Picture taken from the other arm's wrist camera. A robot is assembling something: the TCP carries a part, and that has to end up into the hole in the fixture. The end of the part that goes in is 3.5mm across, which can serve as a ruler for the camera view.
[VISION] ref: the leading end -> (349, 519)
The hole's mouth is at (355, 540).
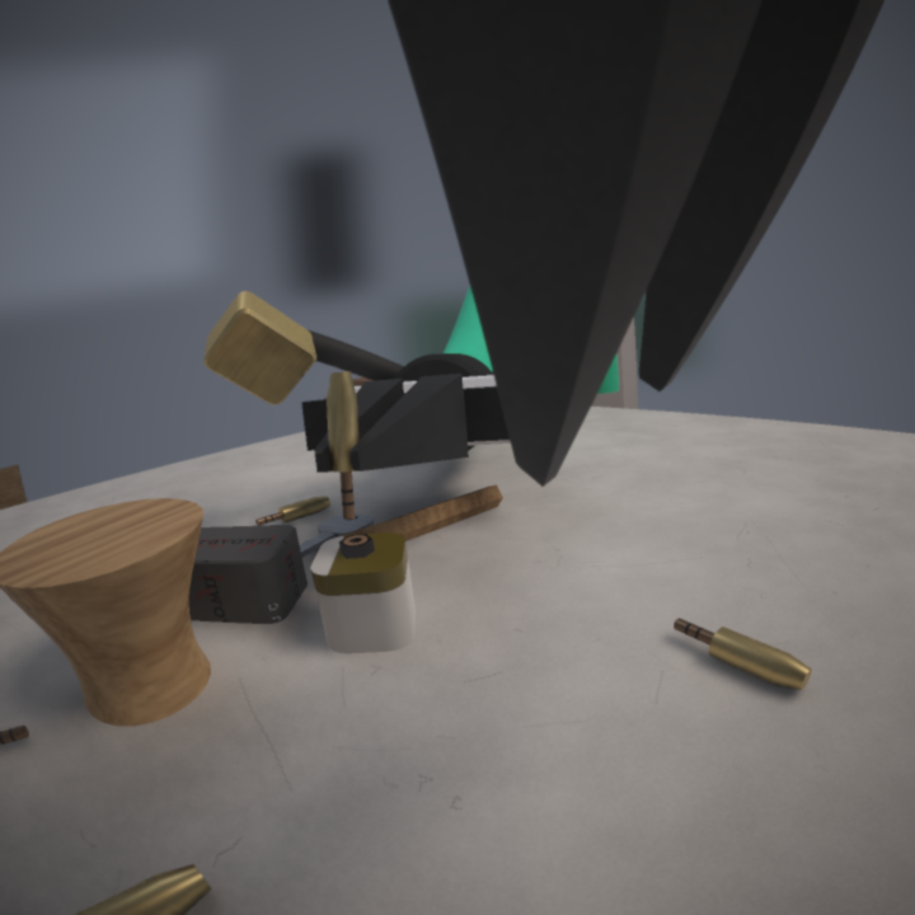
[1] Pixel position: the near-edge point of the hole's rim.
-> (356, 542)
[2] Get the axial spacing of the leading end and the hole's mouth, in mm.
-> 6.4 mm
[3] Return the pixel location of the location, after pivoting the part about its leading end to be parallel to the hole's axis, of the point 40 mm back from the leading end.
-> (329, 376)
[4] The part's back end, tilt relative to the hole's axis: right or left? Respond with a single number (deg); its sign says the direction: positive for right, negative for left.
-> +4.7
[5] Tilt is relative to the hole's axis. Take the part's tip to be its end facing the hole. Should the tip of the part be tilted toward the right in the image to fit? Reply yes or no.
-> yes
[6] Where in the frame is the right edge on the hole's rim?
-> (362, 539)
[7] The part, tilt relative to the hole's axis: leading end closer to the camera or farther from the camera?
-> closer
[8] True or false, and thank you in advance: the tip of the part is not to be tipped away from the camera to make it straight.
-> False
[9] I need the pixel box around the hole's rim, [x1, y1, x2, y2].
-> [348, 537, 362, 543]
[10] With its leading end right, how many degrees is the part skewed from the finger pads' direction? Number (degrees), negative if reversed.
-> -2.1
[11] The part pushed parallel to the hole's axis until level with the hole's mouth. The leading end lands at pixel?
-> (352, 540)
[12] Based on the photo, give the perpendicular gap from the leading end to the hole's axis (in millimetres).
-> 0.9 mm
